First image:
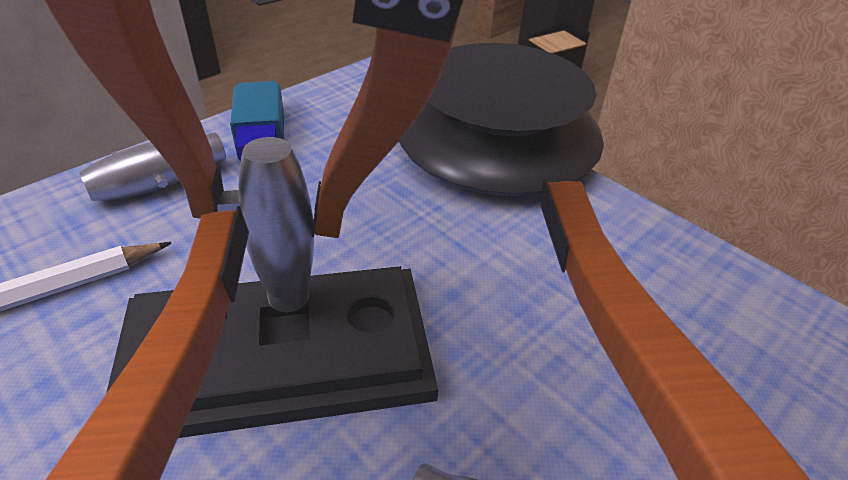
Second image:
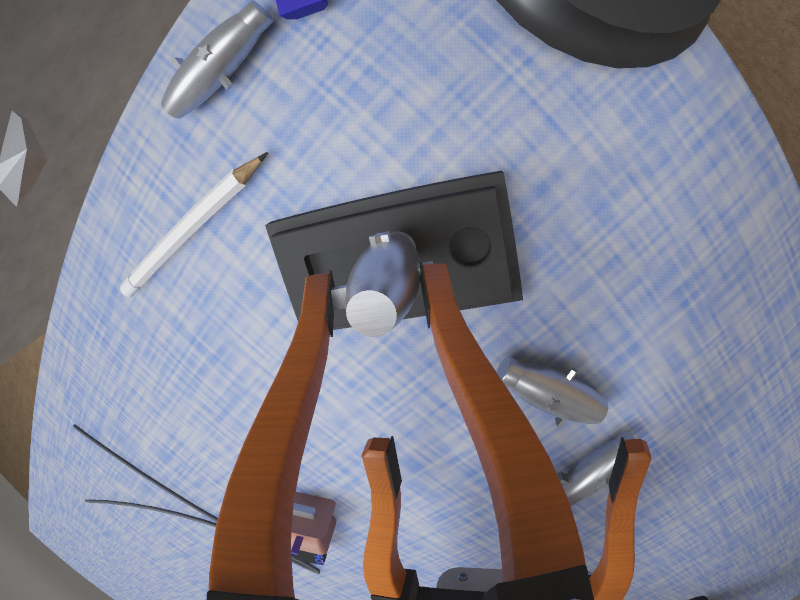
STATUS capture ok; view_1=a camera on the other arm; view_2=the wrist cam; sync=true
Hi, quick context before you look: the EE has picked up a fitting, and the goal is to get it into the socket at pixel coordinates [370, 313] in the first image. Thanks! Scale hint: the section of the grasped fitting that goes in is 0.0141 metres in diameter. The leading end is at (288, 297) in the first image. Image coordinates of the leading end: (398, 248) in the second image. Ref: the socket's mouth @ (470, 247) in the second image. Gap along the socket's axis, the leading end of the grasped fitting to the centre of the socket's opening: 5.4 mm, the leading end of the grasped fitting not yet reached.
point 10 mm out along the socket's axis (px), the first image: (369, 294)
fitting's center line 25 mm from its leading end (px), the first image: (281, 244)
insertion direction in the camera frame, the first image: [-0.04, 0.73, 0.68]
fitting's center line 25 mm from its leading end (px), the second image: (389, 269)
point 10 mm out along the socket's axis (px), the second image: (471, 255)
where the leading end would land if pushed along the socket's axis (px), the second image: (400, 244)
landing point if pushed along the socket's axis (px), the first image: (290, 307)

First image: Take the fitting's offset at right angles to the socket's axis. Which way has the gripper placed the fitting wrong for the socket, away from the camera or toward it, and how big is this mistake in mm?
Away from the camera, 7.2 mm.

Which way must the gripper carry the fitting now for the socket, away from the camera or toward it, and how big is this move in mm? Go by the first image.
Toward the camera, 7.2 mm.

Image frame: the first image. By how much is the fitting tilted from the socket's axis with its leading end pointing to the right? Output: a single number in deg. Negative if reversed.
-1

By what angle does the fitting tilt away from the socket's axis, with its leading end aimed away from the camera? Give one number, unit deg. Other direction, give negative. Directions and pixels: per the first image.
-1

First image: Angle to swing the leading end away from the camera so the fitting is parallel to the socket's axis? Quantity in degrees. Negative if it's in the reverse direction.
1

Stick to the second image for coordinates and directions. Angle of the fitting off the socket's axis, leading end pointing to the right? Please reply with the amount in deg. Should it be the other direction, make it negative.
-1
